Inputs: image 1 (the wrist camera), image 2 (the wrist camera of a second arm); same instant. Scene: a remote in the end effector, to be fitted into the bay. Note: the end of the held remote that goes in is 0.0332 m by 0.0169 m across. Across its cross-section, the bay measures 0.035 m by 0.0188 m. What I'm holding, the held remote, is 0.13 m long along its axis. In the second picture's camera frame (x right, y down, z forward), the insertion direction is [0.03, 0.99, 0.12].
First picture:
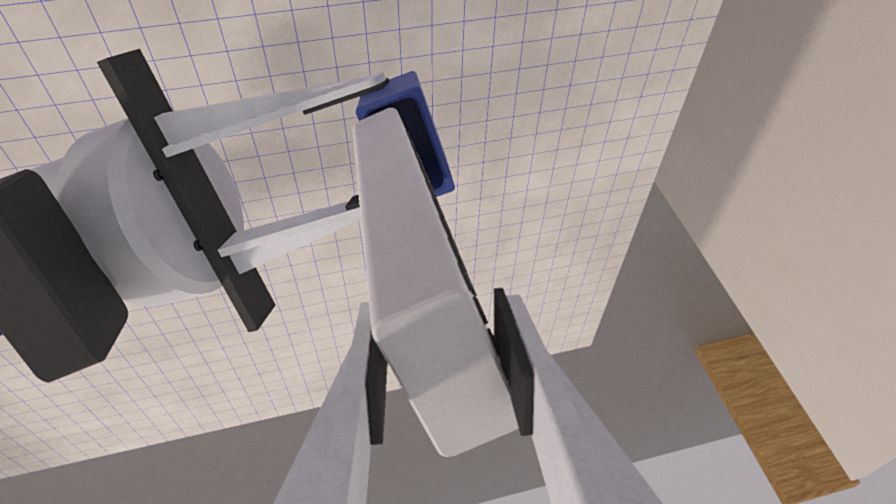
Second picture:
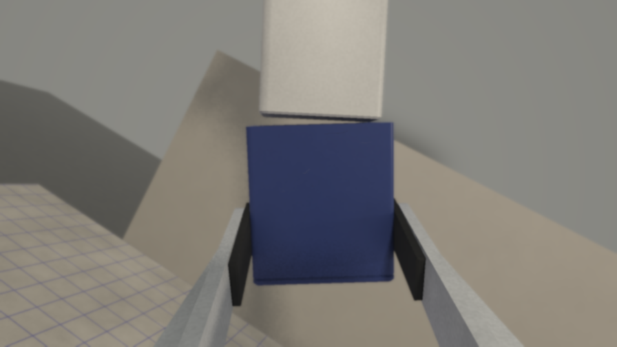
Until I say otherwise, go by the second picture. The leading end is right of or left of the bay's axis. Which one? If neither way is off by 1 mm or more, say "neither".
neither
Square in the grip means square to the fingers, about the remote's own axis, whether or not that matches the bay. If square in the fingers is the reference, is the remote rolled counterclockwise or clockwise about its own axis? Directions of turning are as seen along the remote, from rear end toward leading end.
Counterclockwise
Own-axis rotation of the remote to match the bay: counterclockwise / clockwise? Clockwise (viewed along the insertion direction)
Clockwise
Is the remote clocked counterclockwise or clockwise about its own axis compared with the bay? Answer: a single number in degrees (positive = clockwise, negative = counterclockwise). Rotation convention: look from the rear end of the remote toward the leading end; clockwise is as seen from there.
-3
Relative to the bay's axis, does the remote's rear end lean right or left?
Right
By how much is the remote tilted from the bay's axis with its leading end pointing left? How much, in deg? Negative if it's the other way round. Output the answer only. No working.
4
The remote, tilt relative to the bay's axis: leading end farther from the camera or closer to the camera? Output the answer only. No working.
Closer
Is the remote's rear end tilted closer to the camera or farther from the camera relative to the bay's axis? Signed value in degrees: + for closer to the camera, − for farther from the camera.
-4
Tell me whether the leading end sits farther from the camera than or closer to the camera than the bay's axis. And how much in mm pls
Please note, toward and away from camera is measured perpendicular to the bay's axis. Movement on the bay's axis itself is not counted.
Closer, 5.7 mm
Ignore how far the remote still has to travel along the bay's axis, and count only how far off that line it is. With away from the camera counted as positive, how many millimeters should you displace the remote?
5.7 mm
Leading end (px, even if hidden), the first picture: [391, 157]
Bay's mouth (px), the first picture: [406, 150]
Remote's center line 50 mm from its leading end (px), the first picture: [405, 209]
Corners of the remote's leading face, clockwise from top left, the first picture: [352, 125], [393, 107], [428, 186], [390, 203]
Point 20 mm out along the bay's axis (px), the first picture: [407, 165]
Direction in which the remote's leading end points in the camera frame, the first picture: [-0.16, -0.43, 0.89]
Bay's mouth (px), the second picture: [318, 124]
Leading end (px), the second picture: [318, 118]
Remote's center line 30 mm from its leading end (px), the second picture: [323, 10]
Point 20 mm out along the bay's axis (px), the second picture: [316, 55]
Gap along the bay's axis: 1.8 mm
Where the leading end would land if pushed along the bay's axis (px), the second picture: [318, 124]
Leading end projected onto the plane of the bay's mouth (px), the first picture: [391, 156]
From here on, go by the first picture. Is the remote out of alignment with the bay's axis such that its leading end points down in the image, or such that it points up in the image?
Up
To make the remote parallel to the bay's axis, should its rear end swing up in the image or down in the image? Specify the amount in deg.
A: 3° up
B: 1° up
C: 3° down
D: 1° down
A
